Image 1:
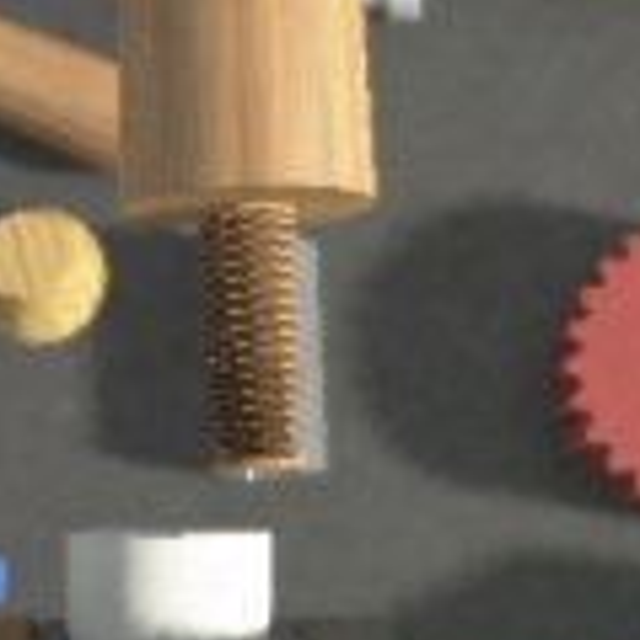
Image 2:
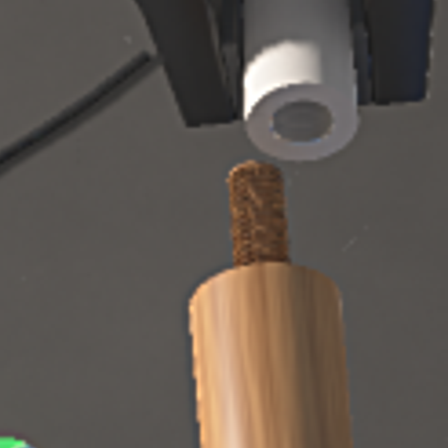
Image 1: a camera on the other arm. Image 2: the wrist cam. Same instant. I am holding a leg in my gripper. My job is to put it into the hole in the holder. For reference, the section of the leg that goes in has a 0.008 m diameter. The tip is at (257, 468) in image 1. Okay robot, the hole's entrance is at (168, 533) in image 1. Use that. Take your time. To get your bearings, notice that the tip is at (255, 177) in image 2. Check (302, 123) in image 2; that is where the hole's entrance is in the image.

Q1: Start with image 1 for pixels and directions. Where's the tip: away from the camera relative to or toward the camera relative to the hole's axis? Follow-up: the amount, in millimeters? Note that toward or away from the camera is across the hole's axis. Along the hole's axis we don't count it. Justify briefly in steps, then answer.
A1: Image 1: tip at (257, 468), hole at (168, 533)
Image 2: tip at (255, 177), hole at (302, 123)
Let g be the gap along the axis, d the offset away from image 1's camera, and s the offset to the right in image 1
s ≈ 7.1 mm
In image 1 it looks 5.2 mm out along the axis: 1.0 g + 0.04 d = 5.2
In image 2 it looks 6.9 mm out along the axis: 0.75 g + 0.67 d + 0.02 s = 6.9
Solving: g = 5.0 mm, d = 4.5 mm
Answer: 4.5 mm away
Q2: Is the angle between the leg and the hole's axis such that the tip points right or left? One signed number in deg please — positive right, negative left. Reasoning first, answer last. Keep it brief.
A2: Tip at (257, 468)
30 mm back along its center line: (242, 98)
If it were straight, that would be at (257, 95)
The difference has a component of 14.5 px left
At about 12.54 px/mm, that's 14.5 / 12.54 = 1.2 mm
Its rear end leans asin(1.2 / 30) = 2° that way, so its tip points right
Answer: 2
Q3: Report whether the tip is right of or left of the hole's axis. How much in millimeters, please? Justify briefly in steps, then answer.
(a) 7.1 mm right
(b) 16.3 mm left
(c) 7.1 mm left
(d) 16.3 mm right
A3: Tip at (257, 468), hole at (168, 533)
Gap along the axis ≈ 5.0 mm
Pushed straight in, it lands at (258, 531)
Its miss has a component of 89.9 px right
Scale that way ≈ 12.69 px/mm
Offset = 89.9 / 12.69 = 7.1 mm
Answer: a
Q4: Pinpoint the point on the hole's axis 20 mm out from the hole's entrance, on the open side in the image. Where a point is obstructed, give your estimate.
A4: (167, 277)
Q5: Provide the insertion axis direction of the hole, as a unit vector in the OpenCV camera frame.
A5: [0.00, 1.00, 0.02]
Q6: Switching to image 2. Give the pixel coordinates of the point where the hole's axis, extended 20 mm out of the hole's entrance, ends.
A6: (308, 241)
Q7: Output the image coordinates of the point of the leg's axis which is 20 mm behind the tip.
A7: (265, 299)
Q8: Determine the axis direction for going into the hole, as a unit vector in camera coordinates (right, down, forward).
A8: [-0.03, -0.91, 0.42]
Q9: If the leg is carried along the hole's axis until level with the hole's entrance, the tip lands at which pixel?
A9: (254, 149)
